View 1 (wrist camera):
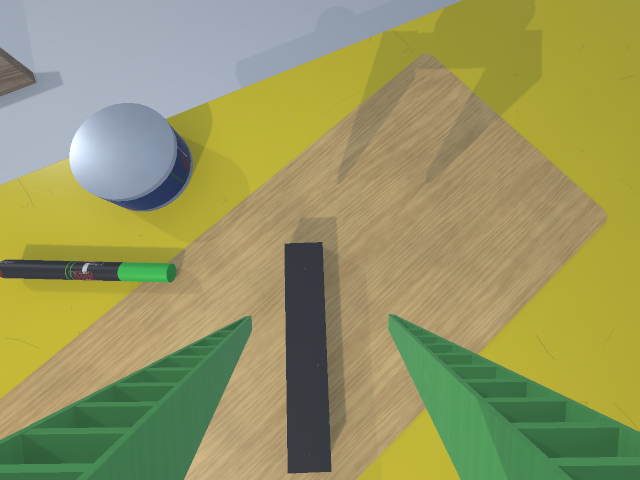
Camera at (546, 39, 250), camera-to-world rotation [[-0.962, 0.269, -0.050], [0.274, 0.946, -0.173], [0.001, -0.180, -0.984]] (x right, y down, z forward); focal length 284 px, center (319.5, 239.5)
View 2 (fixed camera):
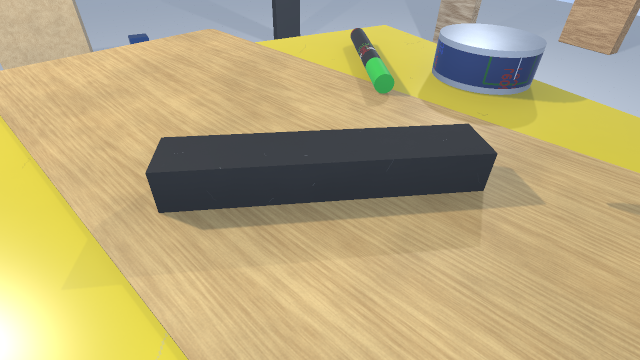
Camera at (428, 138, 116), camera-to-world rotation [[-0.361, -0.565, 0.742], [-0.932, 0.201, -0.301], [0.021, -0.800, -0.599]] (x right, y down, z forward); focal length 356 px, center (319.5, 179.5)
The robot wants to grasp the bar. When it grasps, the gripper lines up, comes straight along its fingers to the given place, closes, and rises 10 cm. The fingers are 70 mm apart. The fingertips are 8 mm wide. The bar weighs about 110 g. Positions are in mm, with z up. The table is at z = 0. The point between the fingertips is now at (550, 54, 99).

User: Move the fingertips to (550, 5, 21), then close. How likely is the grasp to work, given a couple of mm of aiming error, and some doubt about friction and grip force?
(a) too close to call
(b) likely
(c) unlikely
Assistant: a

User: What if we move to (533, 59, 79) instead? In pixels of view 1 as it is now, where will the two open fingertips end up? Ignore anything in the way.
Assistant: (289, 319) and (409, 317)

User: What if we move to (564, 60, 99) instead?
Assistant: (226, 342) and (364, 340)
